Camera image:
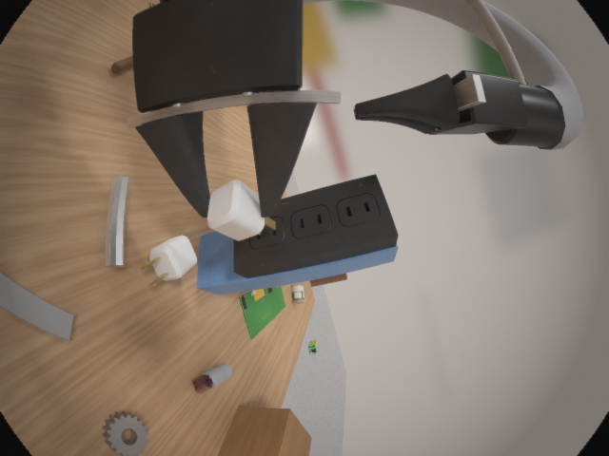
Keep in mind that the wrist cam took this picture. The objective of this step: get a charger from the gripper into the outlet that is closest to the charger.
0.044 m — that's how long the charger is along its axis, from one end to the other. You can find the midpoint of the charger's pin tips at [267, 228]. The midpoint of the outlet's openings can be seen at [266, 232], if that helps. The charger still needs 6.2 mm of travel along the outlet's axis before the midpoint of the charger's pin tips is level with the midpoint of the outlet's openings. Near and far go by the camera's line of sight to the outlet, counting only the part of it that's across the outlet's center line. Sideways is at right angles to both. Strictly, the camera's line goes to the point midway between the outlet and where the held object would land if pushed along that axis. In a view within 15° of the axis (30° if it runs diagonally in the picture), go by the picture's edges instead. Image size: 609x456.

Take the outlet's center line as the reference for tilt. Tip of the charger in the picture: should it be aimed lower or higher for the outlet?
lower
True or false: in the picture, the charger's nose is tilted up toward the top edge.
True
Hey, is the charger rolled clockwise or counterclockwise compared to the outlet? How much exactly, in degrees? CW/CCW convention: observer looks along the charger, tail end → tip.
2 deg clockwise
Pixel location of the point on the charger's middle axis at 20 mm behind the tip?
[248, 218]
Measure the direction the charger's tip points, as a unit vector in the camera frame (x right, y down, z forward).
[0.48, 0.34, 0.81]
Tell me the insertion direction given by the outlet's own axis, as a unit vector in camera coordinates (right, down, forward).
[0.28, 0.43, 0.86]
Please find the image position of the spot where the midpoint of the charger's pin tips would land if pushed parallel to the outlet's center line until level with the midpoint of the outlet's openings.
[271, 232]
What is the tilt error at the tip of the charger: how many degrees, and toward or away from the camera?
7° toward the camera
